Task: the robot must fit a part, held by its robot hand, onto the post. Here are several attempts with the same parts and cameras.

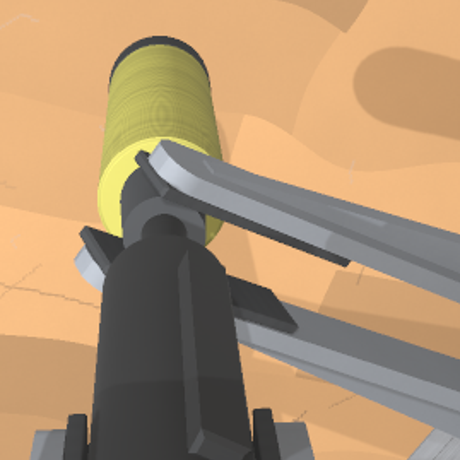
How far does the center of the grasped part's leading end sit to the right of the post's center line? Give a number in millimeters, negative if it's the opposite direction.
0

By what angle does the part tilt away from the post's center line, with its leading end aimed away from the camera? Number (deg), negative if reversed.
0

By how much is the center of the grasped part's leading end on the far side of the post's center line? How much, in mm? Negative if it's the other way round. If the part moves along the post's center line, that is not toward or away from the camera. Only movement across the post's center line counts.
0
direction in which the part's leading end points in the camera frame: [-0.01, -0.27, 0.96]

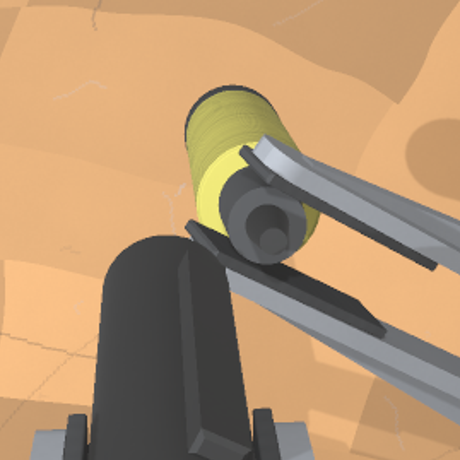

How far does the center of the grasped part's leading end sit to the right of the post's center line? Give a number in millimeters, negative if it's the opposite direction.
-15

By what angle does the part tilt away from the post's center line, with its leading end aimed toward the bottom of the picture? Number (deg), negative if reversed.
-7

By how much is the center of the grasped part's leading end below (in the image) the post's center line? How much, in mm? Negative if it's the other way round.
+2
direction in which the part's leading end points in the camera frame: [-0.01, -0.27, 0.96]

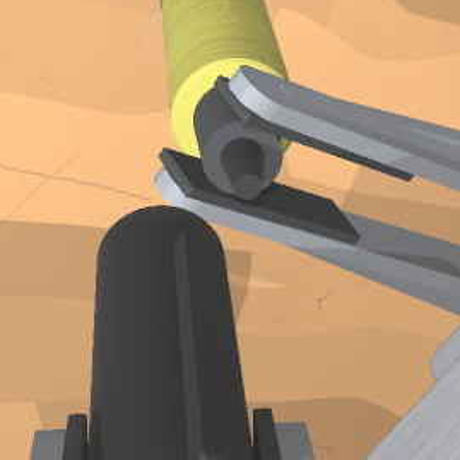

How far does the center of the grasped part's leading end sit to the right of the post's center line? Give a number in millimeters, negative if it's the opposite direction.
-12

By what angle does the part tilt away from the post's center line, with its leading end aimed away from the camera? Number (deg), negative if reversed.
0
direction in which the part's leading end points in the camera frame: [-0.02, -0.37, 0.93]

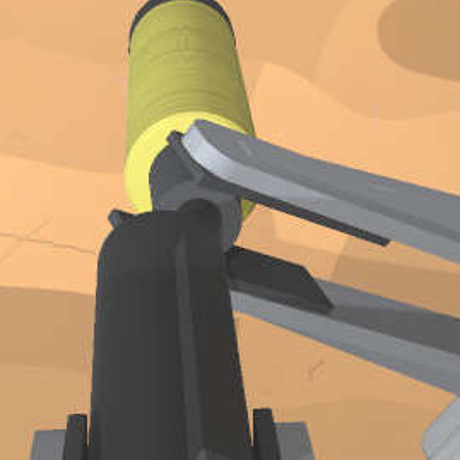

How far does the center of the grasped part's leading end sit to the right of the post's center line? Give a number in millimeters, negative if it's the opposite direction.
-5

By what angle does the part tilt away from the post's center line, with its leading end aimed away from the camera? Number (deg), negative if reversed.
-2

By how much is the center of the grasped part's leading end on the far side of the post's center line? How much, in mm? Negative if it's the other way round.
+1
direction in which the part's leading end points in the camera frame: [-0.02, -0.36, 0.93]

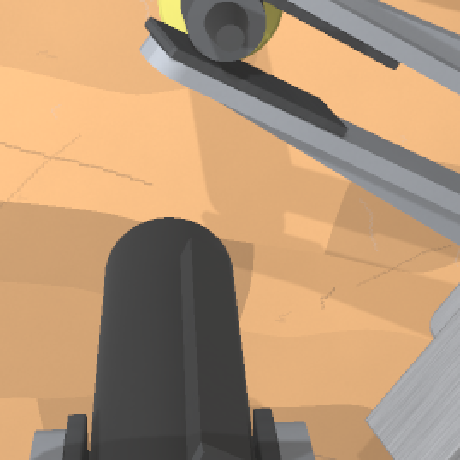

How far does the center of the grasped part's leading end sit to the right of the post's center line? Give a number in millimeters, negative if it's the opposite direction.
-11

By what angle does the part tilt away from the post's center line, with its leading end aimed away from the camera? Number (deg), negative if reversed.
-3

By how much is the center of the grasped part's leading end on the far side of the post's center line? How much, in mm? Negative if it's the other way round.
+21
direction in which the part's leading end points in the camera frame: [0.00, -0.33, 0.94]

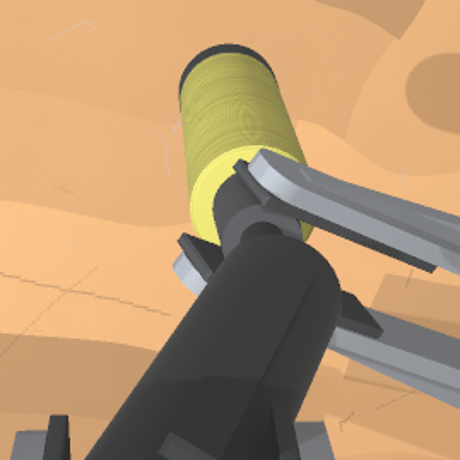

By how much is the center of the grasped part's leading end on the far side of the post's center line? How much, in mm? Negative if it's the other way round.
-3
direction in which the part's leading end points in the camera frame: [0.30, -0.27, 0.92]

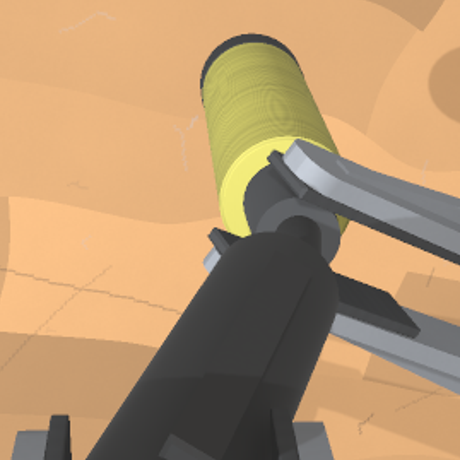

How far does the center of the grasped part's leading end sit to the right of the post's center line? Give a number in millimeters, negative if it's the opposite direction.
-4
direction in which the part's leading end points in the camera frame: [0.29, -0.28, 0.92]

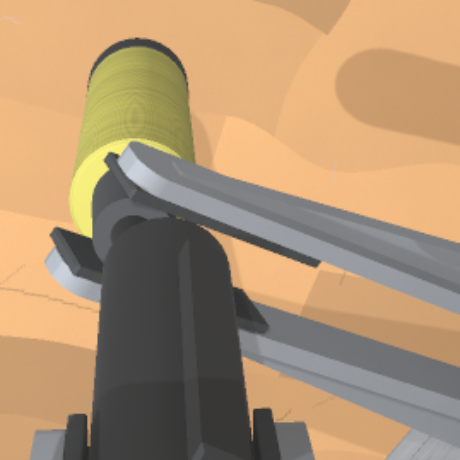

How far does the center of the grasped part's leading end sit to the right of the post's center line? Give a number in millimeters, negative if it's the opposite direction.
+4

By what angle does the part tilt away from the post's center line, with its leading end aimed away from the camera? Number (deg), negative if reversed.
-4

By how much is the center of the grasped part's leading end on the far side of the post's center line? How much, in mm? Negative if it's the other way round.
-3
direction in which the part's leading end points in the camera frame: [-0.01, -0.33, 0.94]
